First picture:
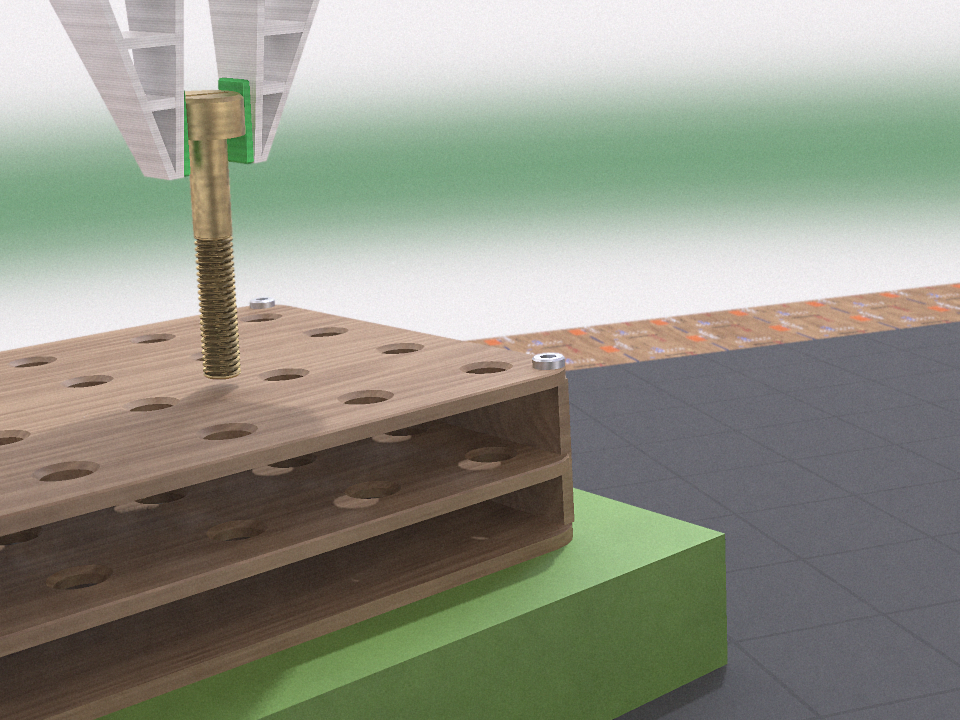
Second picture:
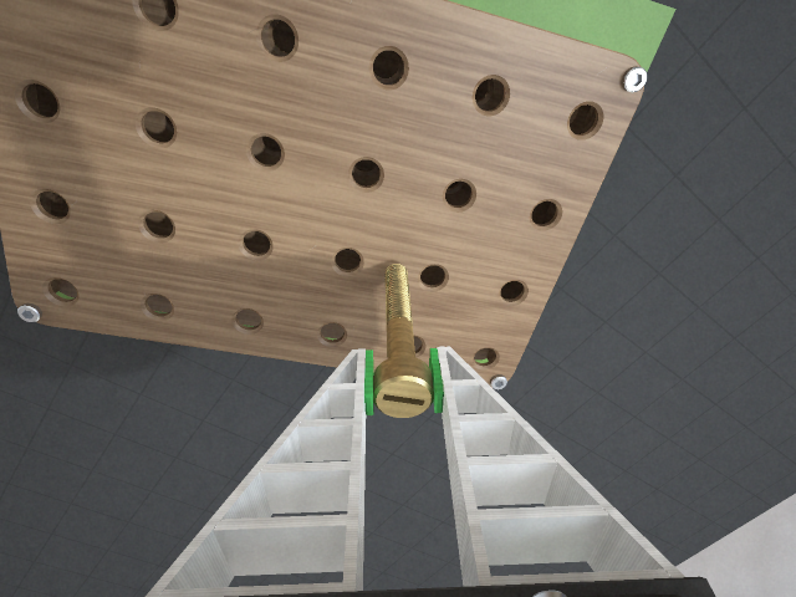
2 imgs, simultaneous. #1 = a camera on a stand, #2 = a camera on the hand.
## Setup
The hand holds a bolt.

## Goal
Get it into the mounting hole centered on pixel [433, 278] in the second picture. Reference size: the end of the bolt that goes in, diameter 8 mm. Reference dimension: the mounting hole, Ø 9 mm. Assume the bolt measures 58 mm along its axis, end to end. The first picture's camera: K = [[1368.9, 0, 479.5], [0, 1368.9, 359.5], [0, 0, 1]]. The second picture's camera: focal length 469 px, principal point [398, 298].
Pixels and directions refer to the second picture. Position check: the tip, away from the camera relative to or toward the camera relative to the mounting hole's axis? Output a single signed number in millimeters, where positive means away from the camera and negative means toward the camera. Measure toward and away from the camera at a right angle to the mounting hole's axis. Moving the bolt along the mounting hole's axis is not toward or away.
-6.9

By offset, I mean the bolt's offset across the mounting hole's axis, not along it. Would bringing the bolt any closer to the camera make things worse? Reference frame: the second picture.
Yes

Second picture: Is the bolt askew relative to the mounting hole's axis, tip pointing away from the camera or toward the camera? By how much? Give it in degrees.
Toward, 5 degrees

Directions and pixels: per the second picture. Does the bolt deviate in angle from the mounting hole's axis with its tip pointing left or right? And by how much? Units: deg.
Right, 3 degrees

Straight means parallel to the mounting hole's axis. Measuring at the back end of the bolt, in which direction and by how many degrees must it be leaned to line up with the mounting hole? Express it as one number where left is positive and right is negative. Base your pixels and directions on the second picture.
-3°
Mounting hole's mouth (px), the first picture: [283, 374]
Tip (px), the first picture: [222, 374]
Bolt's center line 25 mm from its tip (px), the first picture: [214, 257]
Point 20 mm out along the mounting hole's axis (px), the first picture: [274, 282]
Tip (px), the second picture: [396, 272]
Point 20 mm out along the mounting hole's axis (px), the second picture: [442, 307]
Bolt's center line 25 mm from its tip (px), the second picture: [398, 317]
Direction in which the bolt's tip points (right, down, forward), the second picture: [-0.04, -0.59, 0.81]
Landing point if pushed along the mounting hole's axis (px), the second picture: [395, 269]
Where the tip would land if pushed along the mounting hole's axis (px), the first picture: [223, 386]
